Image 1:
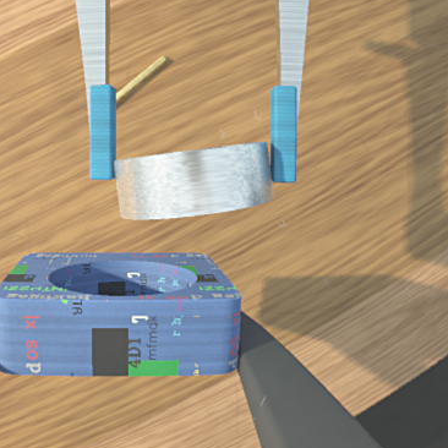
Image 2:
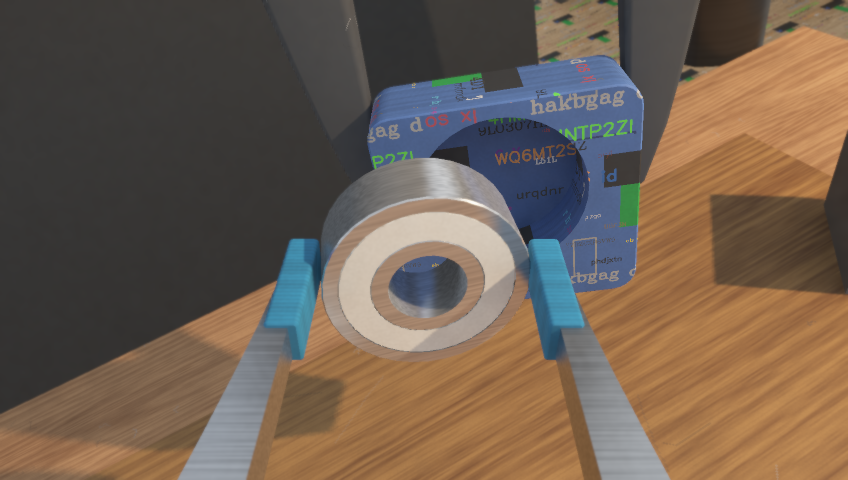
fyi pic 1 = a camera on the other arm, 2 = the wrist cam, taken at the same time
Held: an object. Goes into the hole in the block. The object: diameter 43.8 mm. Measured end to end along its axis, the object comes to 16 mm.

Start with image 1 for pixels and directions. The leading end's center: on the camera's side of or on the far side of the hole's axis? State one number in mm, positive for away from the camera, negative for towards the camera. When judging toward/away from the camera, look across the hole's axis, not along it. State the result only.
-2
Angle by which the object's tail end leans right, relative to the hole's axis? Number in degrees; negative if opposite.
-7.9
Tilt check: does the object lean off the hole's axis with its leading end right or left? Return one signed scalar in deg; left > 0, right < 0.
-7.9
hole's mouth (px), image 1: (122, 276)
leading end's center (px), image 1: (197, 206)
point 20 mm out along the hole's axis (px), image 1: (122, 208)
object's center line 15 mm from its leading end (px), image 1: (190, 153)
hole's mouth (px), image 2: (502, 197)
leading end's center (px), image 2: (418, 243)
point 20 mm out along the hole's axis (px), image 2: (511, 242)
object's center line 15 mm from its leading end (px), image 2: (427, 285)
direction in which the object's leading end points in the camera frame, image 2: [-0.14, -0.57, 0.81]
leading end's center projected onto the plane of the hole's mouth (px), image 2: (418, 196)
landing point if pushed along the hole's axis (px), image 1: (195, 278)
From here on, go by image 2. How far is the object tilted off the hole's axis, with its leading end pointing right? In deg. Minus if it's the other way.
-7.8
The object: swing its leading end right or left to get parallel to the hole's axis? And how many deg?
right, 7.8°
